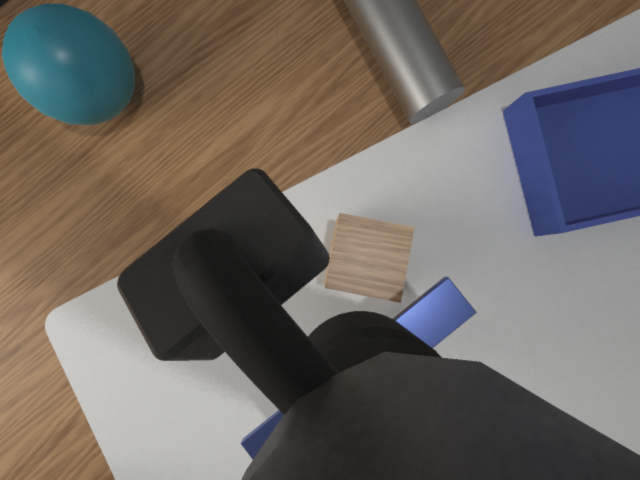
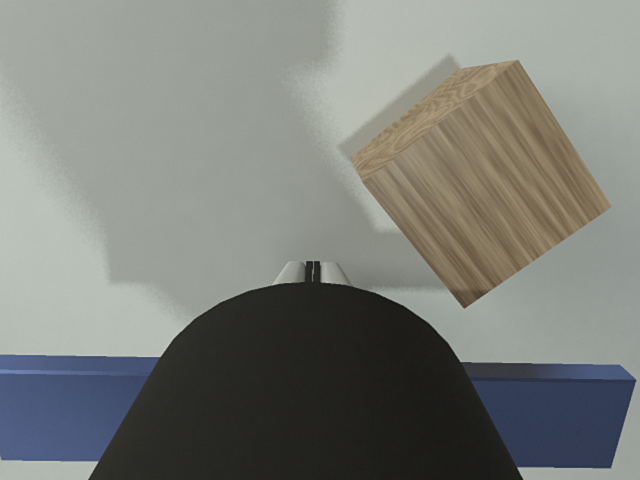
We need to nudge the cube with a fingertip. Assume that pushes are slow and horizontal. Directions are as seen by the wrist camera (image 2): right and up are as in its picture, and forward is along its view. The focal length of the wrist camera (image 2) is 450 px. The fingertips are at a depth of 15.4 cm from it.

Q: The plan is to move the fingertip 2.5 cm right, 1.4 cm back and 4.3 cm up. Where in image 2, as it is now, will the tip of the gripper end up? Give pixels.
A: (393, 146)

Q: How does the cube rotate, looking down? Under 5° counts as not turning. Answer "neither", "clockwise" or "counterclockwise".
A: clockwise
